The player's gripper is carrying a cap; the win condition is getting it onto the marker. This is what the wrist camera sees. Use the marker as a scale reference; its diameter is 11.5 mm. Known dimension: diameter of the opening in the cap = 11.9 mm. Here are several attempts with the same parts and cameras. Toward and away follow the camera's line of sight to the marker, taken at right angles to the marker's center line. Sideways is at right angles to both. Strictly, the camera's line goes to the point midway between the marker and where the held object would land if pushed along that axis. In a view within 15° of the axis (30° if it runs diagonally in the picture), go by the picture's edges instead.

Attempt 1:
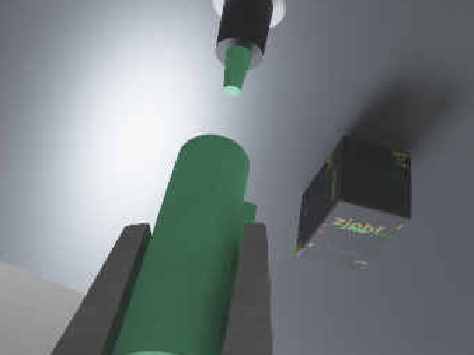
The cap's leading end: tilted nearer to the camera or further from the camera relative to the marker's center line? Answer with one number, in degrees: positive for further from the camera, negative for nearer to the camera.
+17
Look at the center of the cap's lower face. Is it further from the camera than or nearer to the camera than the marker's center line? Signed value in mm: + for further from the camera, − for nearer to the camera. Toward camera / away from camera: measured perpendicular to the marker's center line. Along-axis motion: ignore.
+2.4
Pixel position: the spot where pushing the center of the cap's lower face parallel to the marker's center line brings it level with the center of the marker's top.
(227, 97)

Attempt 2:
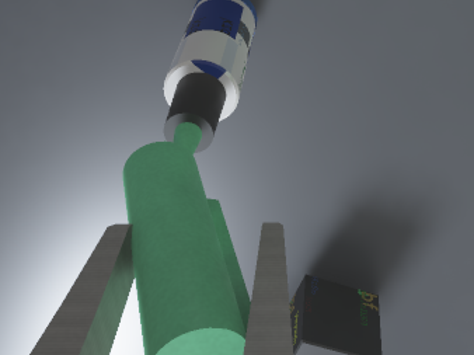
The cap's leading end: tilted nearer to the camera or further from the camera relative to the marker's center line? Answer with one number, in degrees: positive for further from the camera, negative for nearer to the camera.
+11
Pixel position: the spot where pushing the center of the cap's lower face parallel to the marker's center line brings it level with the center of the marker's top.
(162, 164)
